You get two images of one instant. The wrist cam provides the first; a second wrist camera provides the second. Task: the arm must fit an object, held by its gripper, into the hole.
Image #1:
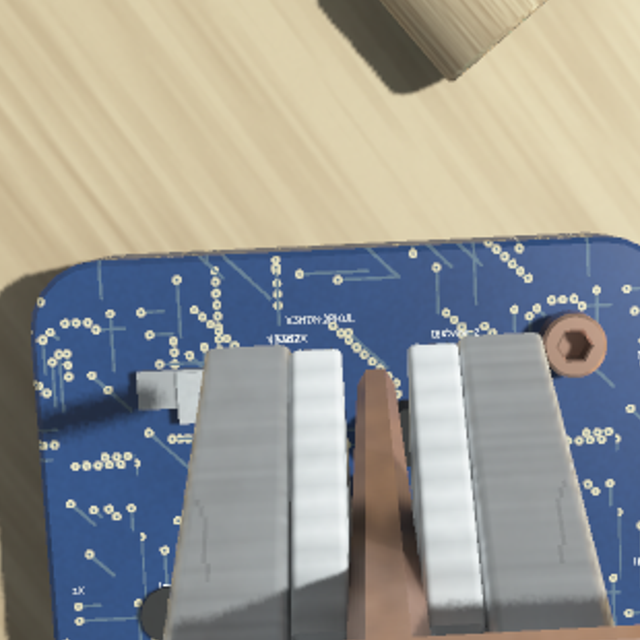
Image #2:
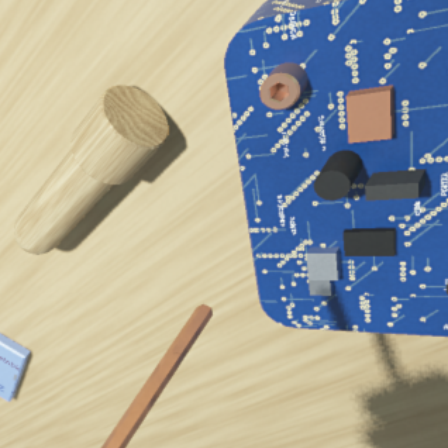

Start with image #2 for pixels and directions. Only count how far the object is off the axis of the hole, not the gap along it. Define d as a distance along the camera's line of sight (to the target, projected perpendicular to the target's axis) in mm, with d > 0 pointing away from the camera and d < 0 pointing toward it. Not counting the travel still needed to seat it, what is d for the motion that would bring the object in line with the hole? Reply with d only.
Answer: -18.4
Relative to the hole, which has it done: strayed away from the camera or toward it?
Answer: away
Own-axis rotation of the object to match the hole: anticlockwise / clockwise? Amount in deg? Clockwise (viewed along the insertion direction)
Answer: 0°
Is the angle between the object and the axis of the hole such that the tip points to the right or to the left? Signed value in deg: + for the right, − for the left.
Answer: 0
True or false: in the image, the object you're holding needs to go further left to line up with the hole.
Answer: True
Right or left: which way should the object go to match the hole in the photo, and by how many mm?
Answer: Left, 12.0 mm
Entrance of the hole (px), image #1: (575, 346)
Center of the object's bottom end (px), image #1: (376, 384)
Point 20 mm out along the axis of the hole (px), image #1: (602, 367)
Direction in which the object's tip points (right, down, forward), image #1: [-0.03, -0.13, 0.99]
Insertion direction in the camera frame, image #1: [-0.03, -0.13, 0.99]
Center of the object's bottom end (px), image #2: (205, 310)
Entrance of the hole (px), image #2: (278, 92)
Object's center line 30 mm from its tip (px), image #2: (132, 419)
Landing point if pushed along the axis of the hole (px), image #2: (280, 197)
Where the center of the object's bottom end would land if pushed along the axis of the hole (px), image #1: (373, 338)
